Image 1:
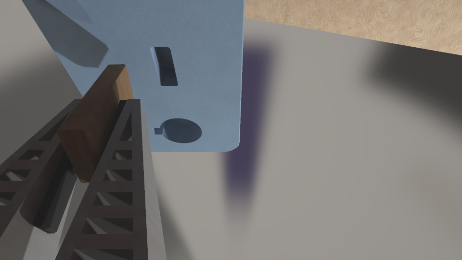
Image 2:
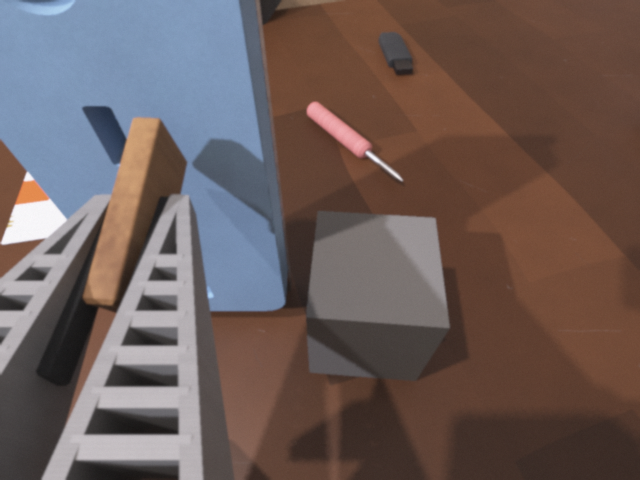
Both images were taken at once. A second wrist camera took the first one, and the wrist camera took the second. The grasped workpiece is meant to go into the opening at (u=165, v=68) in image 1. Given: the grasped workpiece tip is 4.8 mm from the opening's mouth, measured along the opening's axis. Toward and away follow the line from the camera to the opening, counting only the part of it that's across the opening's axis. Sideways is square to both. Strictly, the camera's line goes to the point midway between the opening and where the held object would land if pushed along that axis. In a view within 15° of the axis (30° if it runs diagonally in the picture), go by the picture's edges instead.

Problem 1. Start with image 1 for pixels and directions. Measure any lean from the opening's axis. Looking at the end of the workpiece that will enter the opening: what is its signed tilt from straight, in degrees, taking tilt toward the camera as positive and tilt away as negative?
-16.8°
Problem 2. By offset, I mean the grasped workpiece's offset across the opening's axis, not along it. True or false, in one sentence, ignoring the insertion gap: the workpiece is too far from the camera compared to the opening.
True, it is too far from the camera.
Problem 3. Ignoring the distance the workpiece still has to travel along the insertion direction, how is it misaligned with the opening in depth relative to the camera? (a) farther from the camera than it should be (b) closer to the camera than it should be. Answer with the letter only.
a
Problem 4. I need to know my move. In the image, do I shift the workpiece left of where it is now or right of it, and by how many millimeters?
Right of it, 10.7 mm
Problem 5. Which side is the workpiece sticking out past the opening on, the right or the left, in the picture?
left
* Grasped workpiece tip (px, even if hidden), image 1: x=123, y=86
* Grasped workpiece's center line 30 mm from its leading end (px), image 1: x=90, y=144
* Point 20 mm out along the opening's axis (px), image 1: x=154, y=114
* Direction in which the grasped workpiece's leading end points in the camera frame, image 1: [-0.07, -0.59, 0.80]
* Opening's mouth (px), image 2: x=112, y=138
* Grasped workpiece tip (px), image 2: x=163, y=139
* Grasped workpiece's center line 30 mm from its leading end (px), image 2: x=129, y=280
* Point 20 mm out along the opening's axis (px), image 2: x=78, y=205
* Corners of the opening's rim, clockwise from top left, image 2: x=80, y=106, x=110, y=106, x=139, y=165, x=113, y=165
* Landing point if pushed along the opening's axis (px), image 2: x=168, y=125
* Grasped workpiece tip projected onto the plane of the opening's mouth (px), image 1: x=126, y=76
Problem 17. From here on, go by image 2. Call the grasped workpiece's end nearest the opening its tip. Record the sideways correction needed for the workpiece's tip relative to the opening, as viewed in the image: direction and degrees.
Right, 6.9°
